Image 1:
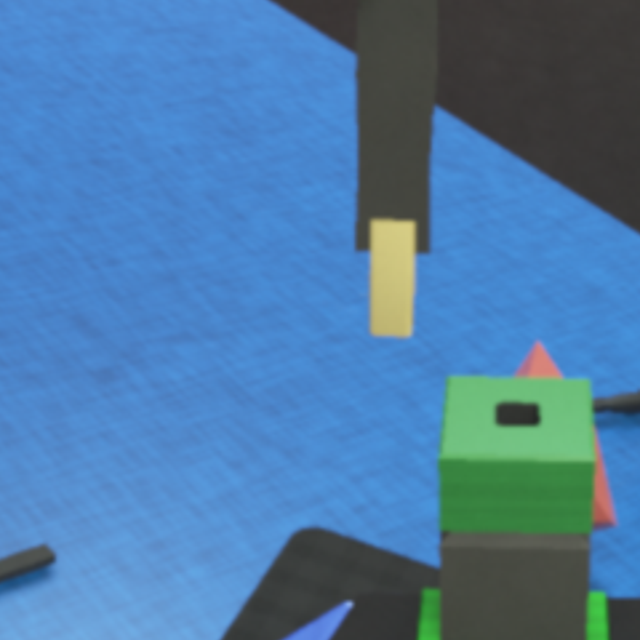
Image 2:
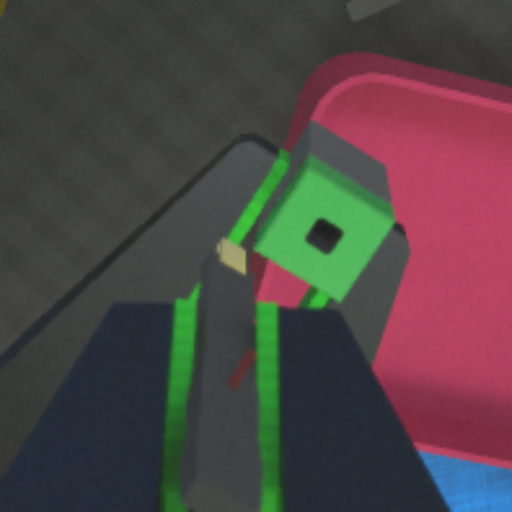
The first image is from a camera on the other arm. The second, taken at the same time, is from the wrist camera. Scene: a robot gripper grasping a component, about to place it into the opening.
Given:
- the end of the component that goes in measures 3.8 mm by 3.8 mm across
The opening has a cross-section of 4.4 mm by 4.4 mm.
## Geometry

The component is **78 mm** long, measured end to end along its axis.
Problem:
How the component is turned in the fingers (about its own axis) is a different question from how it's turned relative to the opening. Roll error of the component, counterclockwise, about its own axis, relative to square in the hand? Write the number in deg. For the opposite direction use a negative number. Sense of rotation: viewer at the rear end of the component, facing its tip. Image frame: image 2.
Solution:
-28

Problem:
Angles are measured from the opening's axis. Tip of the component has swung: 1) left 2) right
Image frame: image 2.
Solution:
1

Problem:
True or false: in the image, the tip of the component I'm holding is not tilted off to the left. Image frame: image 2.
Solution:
False

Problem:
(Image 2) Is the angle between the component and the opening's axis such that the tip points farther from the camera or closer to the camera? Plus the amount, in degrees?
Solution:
farther, 2 deg

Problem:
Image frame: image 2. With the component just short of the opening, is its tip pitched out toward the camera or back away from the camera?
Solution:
Back away from the camera

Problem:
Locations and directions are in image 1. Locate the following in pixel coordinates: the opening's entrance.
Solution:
(517, 414)

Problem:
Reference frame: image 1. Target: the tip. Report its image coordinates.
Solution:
(391, 327)

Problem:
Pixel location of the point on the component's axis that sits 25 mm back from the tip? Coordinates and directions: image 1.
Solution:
(397, 54)

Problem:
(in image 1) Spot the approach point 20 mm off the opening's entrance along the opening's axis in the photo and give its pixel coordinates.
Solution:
(521, 230)

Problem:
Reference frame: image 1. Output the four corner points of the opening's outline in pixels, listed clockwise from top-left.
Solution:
(496, 402), (539, 402), (539, 426), (495, 425)

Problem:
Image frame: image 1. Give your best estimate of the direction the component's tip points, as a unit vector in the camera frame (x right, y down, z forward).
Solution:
[-0.06, 0.88, 0.47]

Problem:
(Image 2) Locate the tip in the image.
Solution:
(227, 255)

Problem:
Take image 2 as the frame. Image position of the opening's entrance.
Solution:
(324, 236)

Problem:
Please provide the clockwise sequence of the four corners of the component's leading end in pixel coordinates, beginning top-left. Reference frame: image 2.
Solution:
(222, 236), (246, 250), (232, 273), (208, 259)

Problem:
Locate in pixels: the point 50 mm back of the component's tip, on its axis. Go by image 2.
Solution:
(224, 383)

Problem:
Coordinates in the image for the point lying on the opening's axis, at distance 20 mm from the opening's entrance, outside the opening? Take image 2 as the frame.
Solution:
(323, 276)

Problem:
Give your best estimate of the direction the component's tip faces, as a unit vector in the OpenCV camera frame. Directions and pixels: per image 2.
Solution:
[0.02, -0.14, 0.99]

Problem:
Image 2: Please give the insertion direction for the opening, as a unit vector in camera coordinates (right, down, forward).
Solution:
[0.08, -0.16, 0.98]

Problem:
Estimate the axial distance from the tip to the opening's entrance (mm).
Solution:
13.1 mm

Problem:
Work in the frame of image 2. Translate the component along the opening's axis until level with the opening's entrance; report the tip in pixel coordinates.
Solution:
(234, 229)

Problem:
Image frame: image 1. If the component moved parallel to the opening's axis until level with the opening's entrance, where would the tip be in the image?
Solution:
(395, 448)
